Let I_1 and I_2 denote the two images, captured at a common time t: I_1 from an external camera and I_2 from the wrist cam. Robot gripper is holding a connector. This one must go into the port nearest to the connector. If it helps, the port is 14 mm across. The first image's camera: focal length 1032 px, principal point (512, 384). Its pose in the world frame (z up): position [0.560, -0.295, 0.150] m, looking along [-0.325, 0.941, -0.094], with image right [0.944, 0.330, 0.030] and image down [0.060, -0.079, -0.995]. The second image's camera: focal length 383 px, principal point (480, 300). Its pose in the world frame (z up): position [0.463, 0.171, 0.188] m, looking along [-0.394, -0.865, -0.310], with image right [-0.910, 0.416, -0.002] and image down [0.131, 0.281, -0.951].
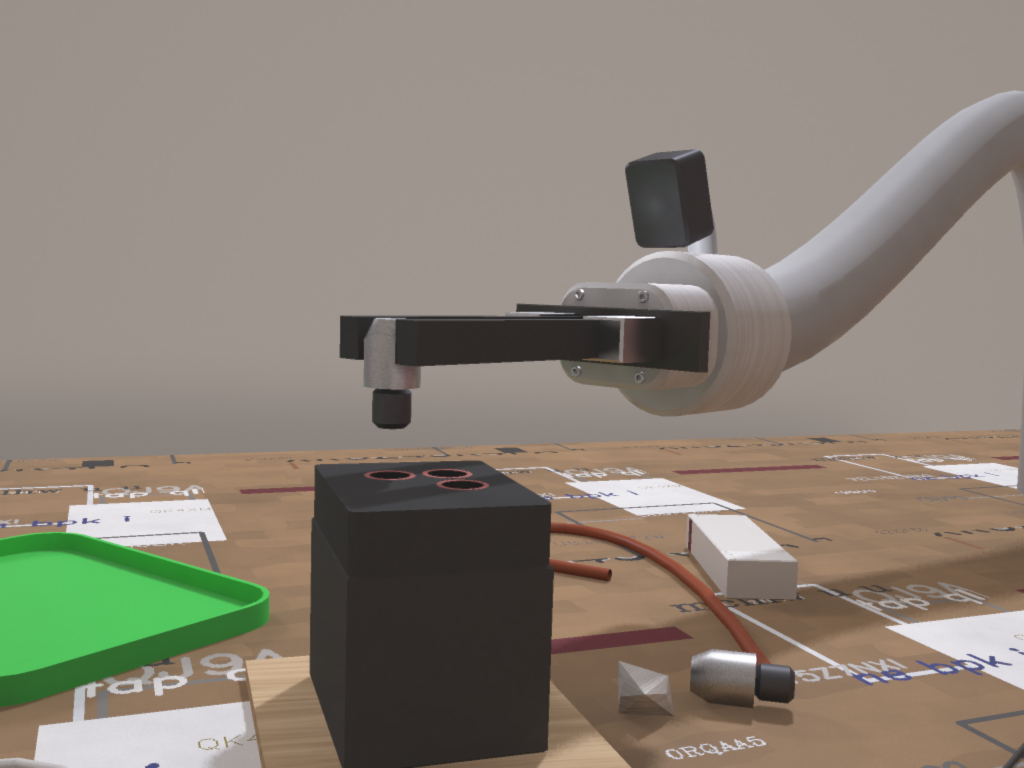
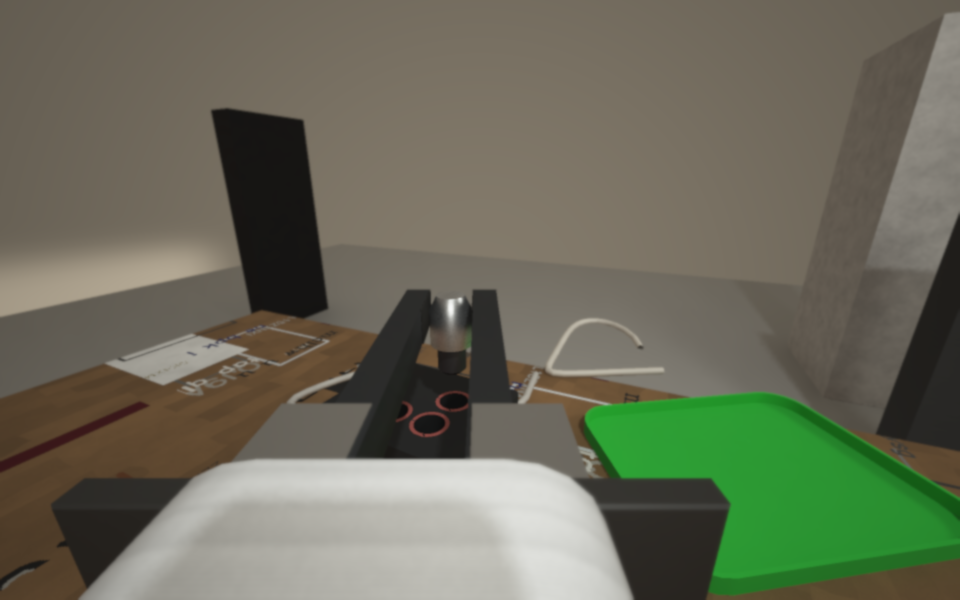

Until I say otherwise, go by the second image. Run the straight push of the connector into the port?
Yes. It's lined up and straight, so push it straight in.
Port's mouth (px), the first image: (389, 475)
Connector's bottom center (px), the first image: (391, 427)
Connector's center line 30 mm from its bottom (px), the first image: (393, 339)
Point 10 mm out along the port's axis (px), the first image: (390, 446)
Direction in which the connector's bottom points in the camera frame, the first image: [-0.03, 1.00, 0.09]
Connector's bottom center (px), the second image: (452, 370)
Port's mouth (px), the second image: (453, 400)
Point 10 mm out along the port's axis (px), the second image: (453, 382)
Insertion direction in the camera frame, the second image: [0.00, 0.95, 0.31]
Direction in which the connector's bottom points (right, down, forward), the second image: [0.00, 0.95, 0.31]
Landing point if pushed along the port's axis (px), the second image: (453, 400)
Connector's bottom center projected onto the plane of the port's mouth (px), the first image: (390, 475)
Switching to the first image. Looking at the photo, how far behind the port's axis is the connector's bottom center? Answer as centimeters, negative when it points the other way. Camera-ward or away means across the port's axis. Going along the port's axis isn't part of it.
-0.02
